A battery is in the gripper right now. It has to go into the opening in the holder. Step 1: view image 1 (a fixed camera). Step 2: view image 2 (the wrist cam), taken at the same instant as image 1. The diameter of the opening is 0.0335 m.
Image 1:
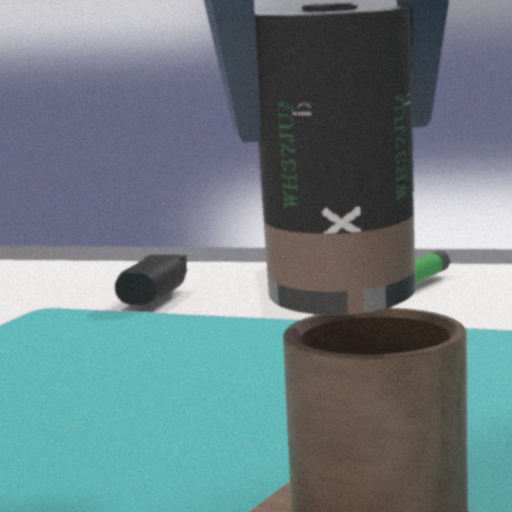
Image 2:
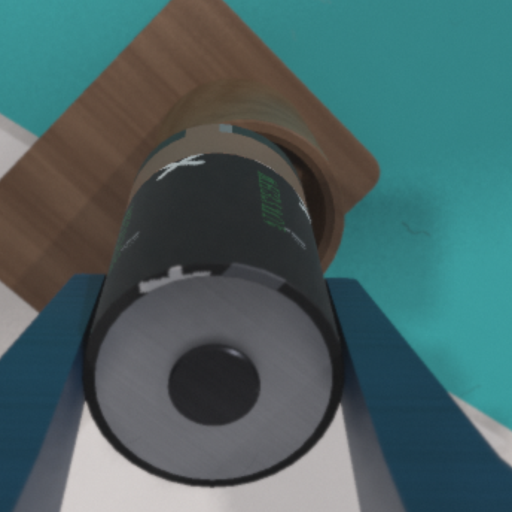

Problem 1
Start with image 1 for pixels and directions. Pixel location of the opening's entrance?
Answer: [374, 329]
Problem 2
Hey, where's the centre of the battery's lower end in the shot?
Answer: [342, 291]
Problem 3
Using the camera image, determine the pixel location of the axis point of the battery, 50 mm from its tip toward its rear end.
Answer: [332, 64]
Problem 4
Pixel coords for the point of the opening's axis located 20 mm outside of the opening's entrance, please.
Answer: [372, 241]
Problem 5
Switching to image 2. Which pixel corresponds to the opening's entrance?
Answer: [244, 220]
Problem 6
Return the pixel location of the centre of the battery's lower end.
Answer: [217, 207]
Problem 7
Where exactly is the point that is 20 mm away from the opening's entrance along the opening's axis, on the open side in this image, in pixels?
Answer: [250, 254]
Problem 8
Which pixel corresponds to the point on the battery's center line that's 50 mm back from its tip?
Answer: [215, 339]
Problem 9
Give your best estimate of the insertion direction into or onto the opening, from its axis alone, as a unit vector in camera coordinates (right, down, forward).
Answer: [-0.07, -0.32, 0.95]
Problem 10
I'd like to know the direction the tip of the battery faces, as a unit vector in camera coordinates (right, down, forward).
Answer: [-0.04, -0.38, 0.92]
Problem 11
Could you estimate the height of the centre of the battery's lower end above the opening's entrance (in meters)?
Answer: 0.0081 m
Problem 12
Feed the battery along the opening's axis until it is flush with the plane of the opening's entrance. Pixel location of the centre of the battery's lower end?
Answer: [216, 195]
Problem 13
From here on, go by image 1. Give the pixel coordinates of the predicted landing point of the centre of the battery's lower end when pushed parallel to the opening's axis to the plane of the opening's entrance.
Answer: [343, 326]
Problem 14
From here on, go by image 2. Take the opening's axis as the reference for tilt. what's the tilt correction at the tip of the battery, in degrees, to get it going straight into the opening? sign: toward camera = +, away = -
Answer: -4°
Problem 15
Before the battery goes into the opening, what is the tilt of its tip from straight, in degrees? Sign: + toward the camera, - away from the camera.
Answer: +4°
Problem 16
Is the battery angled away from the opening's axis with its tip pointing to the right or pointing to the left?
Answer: right
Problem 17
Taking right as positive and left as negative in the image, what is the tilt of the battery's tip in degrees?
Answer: 2°
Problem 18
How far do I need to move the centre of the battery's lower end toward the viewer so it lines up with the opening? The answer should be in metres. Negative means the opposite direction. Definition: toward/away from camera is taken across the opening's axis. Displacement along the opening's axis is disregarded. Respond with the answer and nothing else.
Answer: -0.0059
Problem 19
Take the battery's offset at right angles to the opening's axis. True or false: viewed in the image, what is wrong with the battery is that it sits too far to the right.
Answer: False
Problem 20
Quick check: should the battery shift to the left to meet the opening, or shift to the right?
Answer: It should shift to the right.
